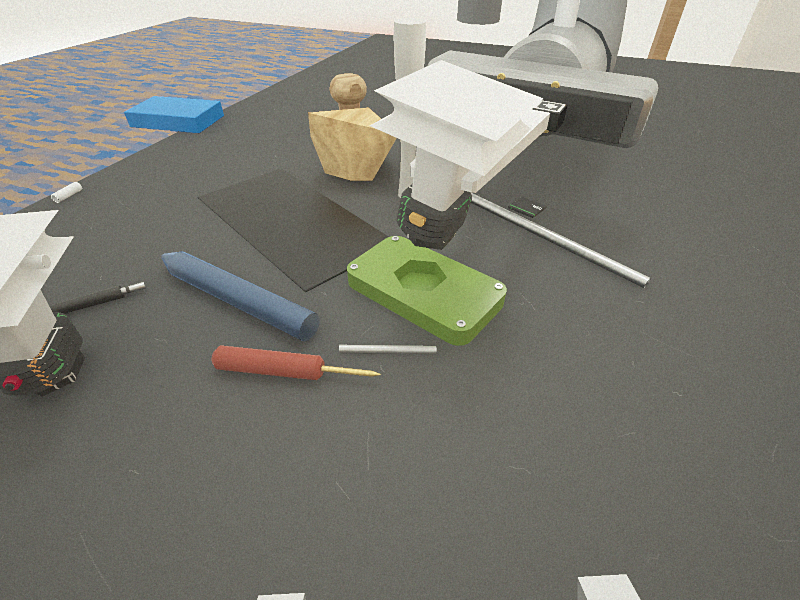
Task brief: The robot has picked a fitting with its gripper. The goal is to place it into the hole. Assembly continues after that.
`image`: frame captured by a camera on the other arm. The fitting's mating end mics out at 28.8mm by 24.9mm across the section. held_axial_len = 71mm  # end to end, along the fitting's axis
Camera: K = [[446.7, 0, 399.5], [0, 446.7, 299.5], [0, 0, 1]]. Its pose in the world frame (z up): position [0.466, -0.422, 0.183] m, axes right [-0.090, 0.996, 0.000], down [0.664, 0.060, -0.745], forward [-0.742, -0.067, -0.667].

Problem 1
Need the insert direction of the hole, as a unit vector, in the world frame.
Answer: [0.00, 0.00, -1.00]

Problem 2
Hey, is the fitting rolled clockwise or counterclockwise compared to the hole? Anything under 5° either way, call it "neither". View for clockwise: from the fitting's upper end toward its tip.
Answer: Counterclockwise

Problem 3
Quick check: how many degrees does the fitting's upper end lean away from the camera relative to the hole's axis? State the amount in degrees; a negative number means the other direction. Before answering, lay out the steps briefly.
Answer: Tip at x=427, y=233
50 mm back along its center line: x=451, y=142
If it were straight, that would be at x=432, y=137
The difference has a component of 2.4 px closer to the camera
At about 0.91 px/mm, that's 2.4 / 0.91 = 2.6 mm
Its upper end leans asin(2.6 / 50) = 3° that way, so its tip points farther from the camera
=> -3

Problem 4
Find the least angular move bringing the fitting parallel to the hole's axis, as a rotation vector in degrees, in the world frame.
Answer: [10, -3, 0]

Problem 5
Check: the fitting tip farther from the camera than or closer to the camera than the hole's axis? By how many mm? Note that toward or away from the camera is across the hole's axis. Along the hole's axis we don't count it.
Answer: 5.7 mm closer

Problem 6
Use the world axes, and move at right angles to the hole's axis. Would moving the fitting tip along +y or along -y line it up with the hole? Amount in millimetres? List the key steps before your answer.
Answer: Move right ≈ -3.0 mm, along [-0.02, 1.00, 0.00]
Move farther from the camera ≈ 5.7 mm, along [-1.00, -0.02, 0.00]
y: -3.0 × 1.0 + 5.7 × -0.02 = -3.1 mm
=> 3.1 mm -y

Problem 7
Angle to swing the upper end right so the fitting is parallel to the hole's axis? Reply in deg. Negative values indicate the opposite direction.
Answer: -10

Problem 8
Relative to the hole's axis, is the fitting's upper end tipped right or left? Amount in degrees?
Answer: 10° right

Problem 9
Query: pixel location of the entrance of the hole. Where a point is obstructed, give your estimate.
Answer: x=420, y=274

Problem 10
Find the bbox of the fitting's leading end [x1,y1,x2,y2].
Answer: [403, 218, 451, 249]

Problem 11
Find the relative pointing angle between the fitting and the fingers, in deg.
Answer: 88

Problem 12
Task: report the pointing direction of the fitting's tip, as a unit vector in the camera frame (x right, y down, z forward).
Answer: [-0.17, 0.69, 0.70]

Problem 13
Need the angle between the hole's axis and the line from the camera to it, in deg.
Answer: 51

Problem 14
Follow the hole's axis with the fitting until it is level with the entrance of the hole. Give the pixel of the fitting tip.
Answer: x=425, y=281

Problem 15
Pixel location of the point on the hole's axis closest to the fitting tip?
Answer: x=422, y=227
